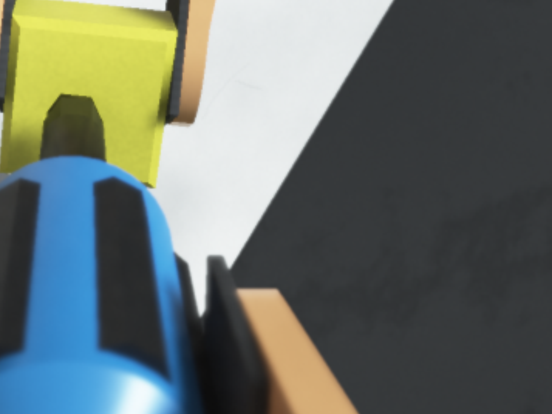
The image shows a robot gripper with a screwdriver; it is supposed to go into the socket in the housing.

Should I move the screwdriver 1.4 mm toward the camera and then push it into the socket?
Not yet. That move goes the wrong way. Shift the screwdriver 1.4 mm away from the camera. Then push it straight in.
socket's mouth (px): (73,120)
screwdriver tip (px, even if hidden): (73,122)
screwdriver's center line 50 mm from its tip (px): (70,265)
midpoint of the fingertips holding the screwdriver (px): (67,366)
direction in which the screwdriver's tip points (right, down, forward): [0.03, -0.31, 0.95]
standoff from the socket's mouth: 5.5 mm
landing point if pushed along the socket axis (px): (73,111)
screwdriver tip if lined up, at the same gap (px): (72,131)
